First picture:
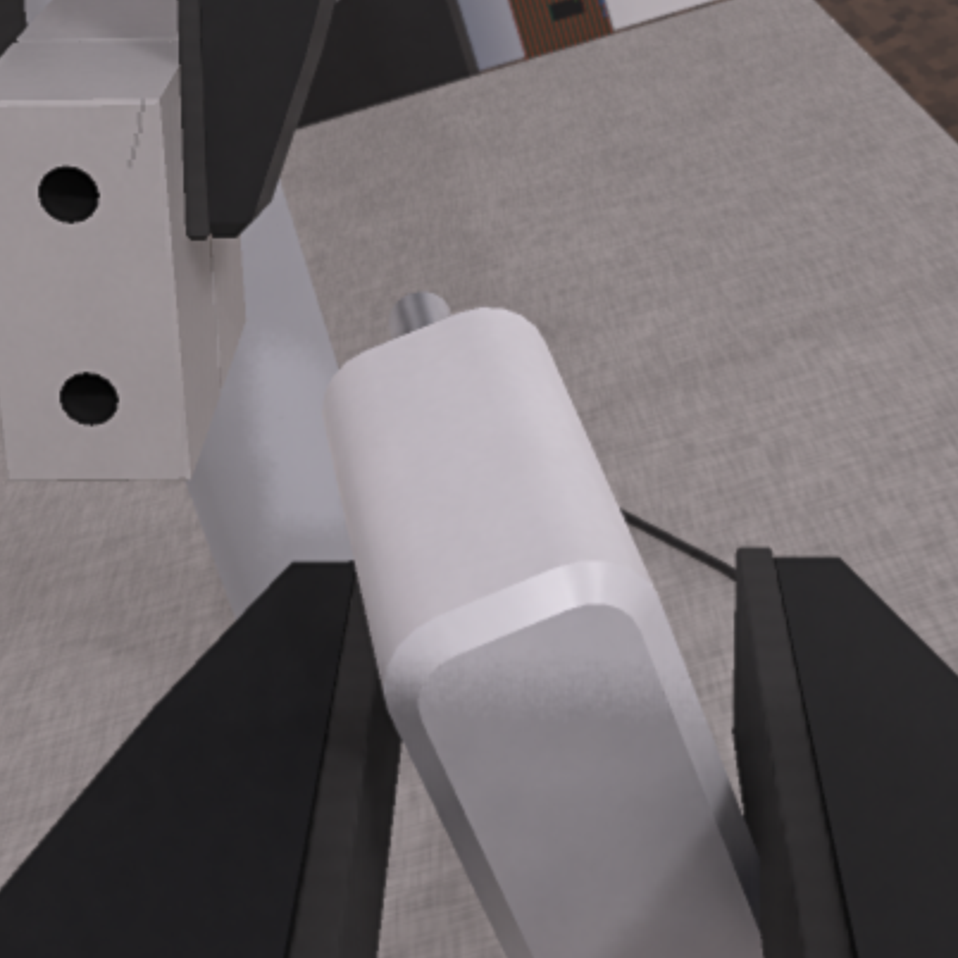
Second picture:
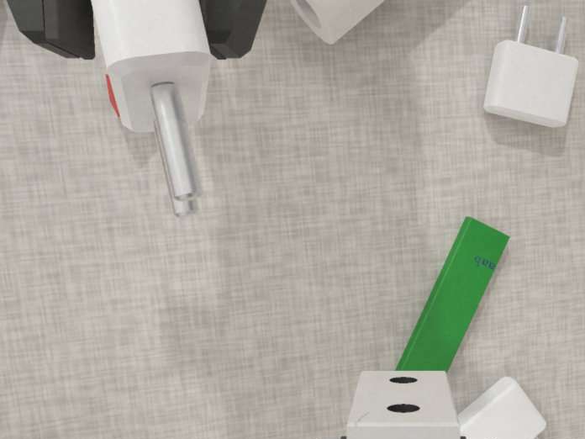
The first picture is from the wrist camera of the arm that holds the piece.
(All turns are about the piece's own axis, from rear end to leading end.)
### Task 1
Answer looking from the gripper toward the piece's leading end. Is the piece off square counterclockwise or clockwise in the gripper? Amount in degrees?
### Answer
18° counterclockwise
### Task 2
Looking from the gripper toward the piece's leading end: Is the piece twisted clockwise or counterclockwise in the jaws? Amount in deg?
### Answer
18° counterclockwise
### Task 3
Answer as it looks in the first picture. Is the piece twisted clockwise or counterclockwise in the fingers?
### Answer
Counterclockwise
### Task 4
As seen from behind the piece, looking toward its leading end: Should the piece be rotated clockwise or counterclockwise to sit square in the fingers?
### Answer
Clockwise
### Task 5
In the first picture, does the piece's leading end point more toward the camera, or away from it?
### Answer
Away
